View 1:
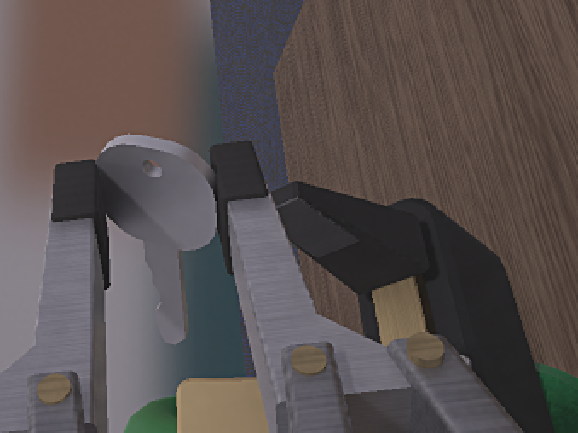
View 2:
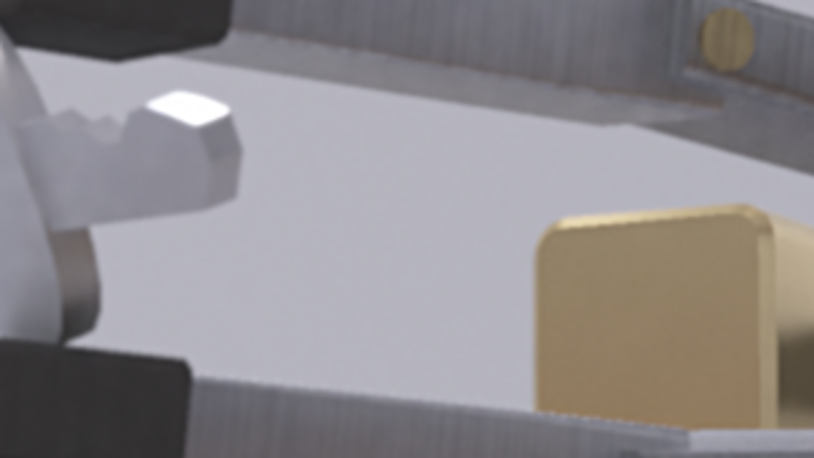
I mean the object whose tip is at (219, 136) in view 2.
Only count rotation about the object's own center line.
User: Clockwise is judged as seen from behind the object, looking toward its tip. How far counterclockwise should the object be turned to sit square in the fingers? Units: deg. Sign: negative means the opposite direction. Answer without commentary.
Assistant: 27
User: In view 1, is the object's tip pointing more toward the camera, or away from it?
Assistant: Away
